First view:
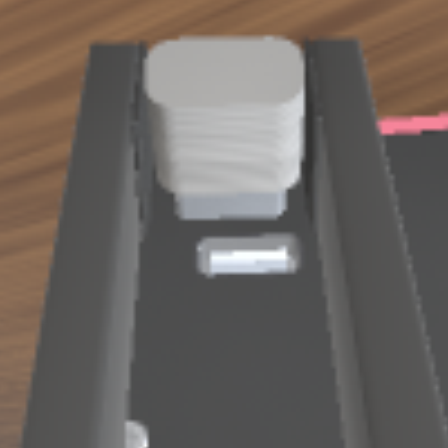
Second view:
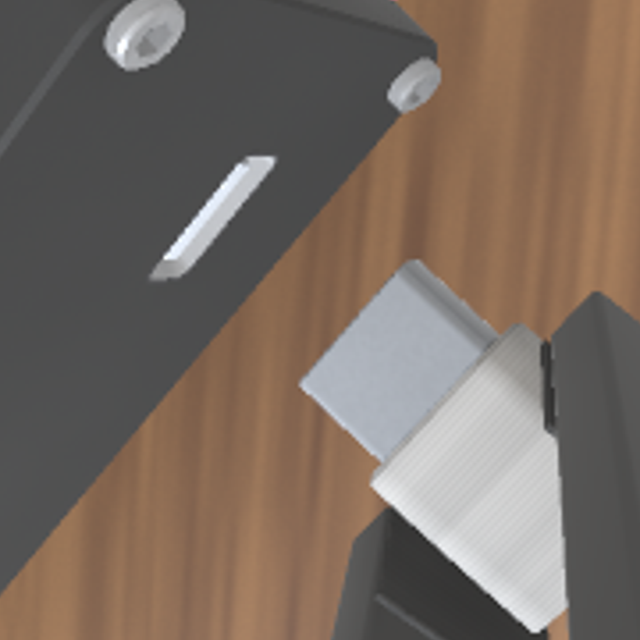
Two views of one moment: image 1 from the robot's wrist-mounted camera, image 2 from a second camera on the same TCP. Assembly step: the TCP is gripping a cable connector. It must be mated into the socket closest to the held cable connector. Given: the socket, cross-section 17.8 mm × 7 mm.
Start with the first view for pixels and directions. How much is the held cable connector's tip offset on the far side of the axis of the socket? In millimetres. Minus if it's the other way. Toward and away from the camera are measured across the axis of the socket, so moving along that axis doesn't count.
3
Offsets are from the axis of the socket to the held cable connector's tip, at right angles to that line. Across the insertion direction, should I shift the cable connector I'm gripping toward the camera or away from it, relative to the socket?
I should shift it toward the camera.
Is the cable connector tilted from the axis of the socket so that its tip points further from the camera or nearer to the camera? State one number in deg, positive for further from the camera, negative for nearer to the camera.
-10
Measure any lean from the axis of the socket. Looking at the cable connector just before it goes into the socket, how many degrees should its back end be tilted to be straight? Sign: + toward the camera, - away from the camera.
+10°
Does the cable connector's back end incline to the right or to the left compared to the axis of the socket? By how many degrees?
left, 1°
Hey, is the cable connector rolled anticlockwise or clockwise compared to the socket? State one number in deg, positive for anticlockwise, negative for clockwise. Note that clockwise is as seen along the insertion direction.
-1
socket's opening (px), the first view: (248, 254)
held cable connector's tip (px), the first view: (230, 202)
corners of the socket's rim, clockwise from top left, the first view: (197, 238), (297, 234), (300, 270), (198, 274)
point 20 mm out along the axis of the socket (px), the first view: (249, 215)
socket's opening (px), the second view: (212, 218)
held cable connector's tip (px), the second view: (356, 321)
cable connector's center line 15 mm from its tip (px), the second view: (465, 422)
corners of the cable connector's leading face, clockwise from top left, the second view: (400, 264), (418, 255), (316, 372), (294, 386)
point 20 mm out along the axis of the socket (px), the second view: (335, 357)
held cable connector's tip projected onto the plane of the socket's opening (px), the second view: (245, 197)
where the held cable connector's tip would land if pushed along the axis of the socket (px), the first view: (230, 239)
